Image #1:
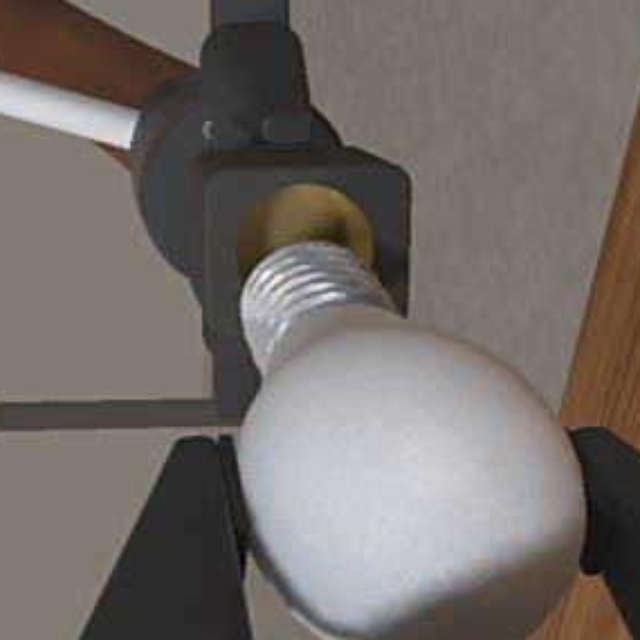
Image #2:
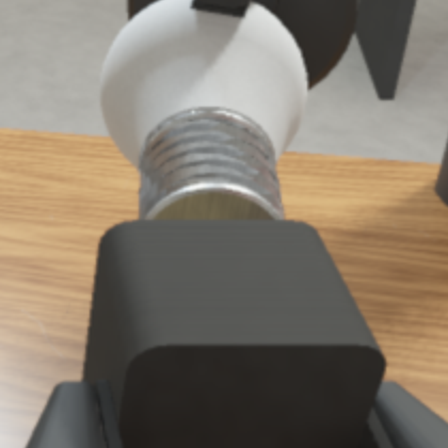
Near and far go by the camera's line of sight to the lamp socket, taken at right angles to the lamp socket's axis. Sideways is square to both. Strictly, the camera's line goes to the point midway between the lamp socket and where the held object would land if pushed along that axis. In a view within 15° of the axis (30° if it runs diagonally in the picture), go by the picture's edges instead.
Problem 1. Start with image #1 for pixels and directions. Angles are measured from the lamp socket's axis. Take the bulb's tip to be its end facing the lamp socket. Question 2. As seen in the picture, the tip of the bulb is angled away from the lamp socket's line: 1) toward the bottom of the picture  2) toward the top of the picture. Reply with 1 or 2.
2

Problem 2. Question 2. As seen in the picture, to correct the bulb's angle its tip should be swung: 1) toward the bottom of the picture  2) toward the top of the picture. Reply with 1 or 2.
1

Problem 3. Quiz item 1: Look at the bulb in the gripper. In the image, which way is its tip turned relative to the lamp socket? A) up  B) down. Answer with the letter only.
A

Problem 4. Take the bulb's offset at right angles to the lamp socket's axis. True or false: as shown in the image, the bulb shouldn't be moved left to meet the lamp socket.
True

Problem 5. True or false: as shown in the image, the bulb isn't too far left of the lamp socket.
False

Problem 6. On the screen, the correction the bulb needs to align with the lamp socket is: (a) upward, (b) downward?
(a) upward

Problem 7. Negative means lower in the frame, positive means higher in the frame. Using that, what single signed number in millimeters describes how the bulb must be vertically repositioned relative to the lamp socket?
+6.1 mm

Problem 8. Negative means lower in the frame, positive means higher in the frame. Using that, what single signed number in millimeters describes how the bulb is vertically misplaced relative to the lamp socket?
-6.1 mm
